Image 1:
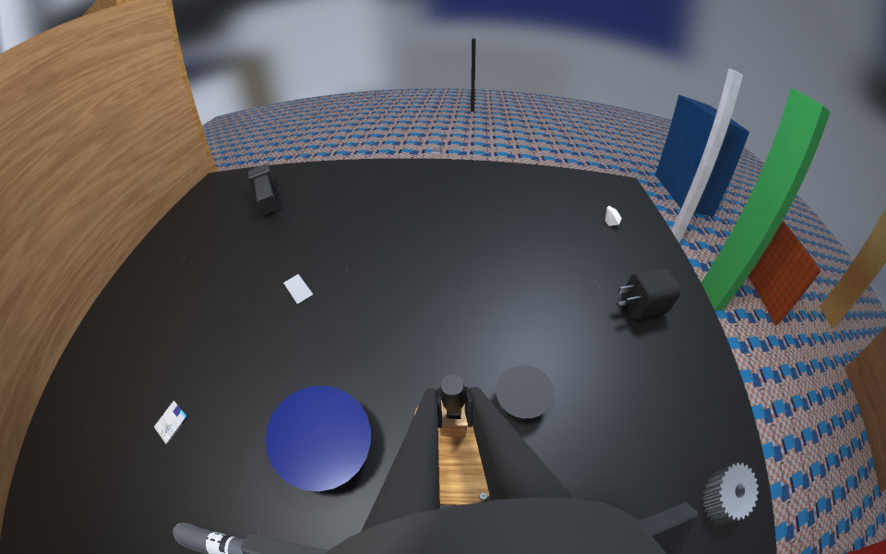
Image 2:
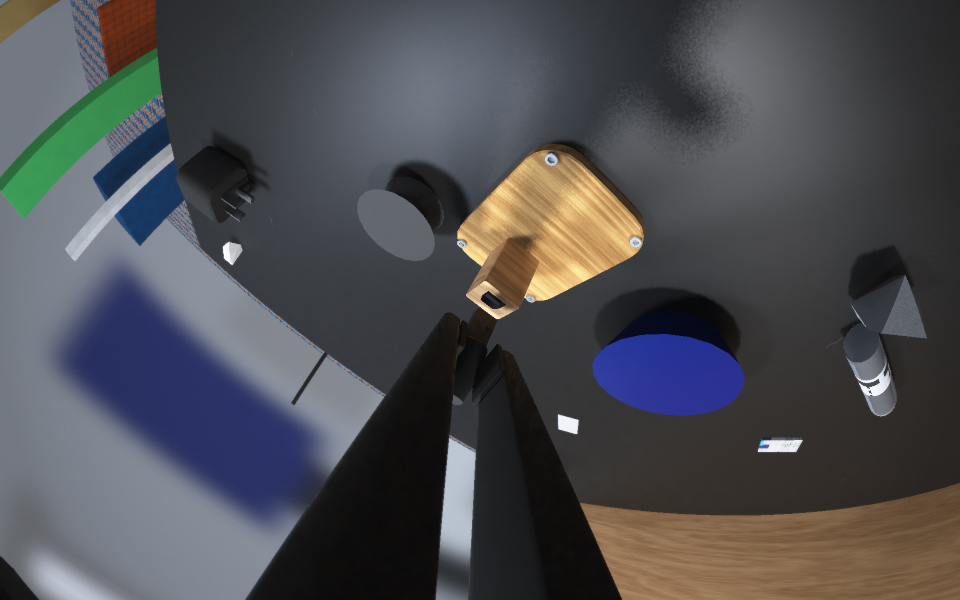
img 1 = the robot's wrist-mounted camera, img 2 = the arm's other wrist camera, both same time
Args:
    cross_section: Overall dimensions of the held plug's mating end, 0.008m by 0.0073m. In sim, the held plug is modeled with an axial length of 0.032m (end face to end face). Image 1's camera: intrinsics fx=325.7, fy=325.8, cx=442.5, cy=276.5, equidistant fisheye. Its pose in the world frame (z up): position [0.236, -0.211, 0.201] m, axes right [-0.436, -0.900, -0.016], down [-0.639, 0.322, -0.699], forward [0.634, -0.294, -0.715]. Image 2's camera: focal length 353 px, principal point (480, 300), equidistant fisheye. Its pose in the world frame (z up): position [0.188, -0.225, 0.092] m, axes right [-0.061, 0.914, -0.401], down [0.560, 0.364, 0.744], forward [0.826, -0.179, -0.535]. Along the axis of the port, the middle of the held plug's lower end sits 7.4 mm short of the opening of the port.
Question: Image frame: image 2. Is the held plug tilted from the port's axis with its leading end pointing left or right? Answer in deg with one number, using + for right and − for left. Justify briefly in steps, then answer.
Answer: Leading end at (483, 316)
20 mm back along its center line: (461, 364)
If it were straight, that would be at (459, 363)
The difference has a component of 2.5 px right
At about 3.05 px/mm, that's 2.5 / 3.05 = 0.8 mm
Its tail end leans asin(0.8 / 20) = 2° that way, so its leading end points left
So: -2
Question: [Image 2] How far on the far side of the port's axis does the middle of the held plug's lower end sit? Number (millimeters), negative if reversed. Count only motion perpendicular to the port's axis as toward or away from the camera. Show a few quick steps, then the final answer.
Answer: Image 2: leading end at (483, 316), port at (491, 301)
Image 1: leading end at (454, 408), port at (453, 412)
Let g be the gap along the axis, d the offset away from image 2's camera, and s the offset to the right in image 2
s ≈ 0.0 mm
In image 2 it looks 6.2 mm out along the axis: 0.84 g + 0.54 d = 6.2
In image 1 it looks 2.6 mm out along the axis: 0.35 g + 0.89 d - 0.3 s = 2.6
Solving: g = 7.4 mm, d = 0.0 mm
So: 0.0
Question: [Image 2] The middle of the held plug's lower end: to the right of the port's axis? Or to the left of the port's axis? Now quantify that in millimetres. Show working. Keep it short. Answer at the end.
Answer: Leading end at (483, 316), port at (491, 301)
Gap along the axis ≈ 7.4 mm
Pushed straight in, it lands at (491, 301)
Its miss has a component of 0.0 px left
Scale that way ≈ 2.74 px/mm
Offset = 0.0 / 2.74 = 0.0 mm
So: 0.0 mm
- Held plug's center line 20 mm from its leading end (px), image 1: (453, 394)
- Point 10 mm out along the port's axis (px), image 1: (454, 406)
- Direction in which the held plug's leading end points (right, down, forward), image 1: [0.05, 0.69, 0.72]
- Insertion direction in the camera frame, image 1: [0.02, 0.70, 0.71]
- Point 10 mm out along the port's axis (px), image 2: (480, 322)
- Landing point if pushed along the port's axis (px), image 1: (453, 412)
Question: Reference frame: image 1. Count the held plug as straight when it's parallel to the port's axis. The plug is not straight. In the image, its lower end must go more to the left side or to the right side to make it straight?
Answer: left
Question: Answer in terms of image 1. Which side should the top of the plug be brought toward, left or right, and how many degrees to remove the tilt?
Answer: Right, 2°
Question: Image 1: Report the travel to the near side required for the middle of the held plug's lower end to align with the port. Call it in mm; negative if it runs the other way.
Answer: 0.0
